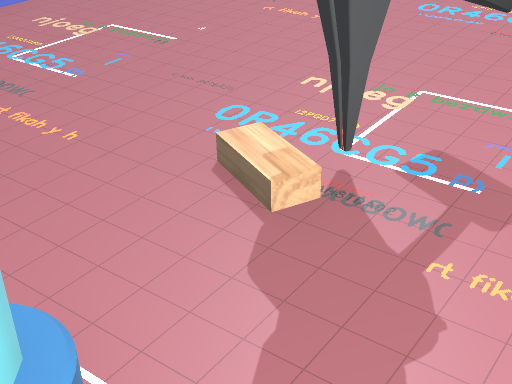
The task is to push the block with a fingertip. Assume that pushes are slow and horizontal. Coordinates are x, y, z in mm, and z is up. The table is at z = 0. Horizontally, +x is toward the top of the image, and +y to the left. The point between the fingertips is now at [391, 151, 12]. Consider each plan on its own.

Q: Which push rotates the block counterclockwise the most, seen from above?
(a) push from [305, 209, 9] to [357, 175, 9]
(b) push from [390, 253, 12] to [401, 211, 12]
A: (a)

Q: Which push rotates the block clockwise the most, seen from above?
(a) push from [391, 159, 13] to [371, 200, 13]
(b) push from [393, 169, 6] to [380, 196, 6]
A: (a)

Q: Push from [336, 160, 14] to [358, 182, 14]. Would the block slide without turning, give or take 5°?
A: Yes
